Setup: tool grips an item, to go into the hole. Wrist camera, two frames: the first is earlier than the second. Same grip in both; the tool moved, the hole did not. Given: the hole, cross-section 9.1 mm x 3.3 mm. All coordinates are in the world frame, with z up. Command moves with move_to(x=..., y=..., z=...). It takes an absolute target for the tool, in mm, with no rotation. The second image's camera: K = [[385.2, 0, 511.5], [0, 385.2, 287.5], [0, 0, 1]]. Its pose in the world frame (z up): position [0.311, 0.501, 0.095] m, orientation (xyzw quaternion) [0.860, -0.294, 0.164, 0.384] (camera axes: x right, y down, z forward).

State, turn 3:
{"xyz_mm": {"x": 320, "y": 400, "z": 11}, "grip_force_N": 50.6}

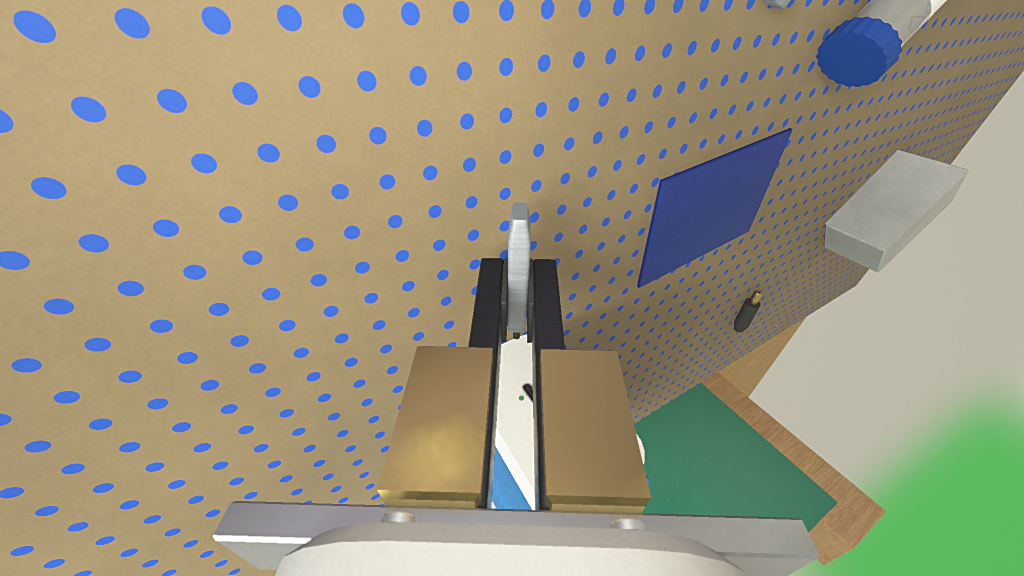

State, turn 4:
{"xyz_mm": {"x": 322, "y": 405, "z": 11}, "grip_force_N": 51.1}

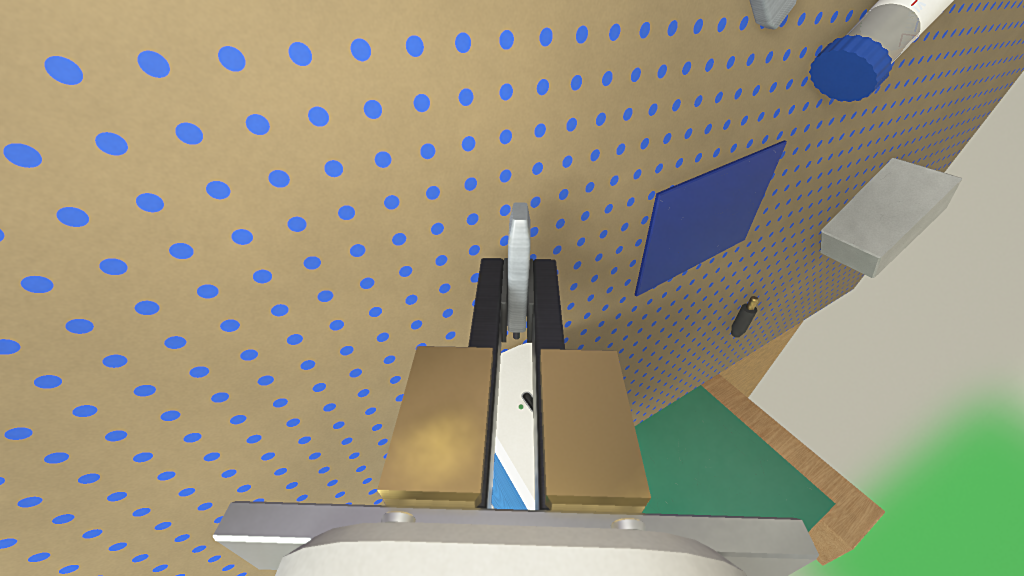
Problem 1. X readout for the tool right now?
322

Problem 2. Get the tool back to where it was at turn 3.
move_to(x=320, y=400, z=11)

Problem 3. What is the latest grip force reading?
51.1 N

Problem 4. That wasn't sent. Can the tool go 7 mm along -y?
move_to(x=322, y=398, z=11)
